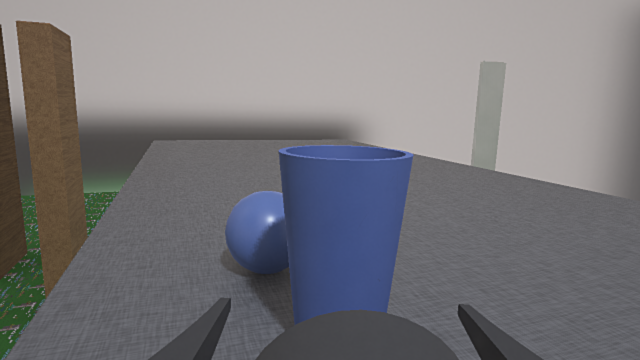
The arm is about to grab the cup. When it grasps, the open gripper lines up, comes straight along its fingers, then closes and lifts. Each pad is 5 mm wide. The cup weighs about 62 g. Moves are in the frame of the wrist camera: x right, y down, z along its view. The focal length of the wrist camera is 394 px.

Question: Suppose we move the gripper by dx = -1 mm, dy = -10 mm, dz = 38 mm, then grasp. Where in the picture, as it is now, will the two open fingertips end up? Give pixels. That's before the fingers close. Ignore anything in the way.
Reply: (246, 258) and (428, 263)

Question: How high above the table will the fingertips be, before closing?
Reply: 54 mm

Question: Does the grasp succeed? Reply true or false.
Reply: false

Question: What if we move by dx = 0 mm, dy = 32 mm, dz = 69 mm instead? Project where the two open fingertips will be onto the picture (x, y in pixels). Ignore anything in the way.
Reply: (258, 321) and (414, 326)

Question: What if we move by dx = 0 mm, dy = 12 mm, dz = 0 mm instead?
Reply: (230, 334) and (457, 340)
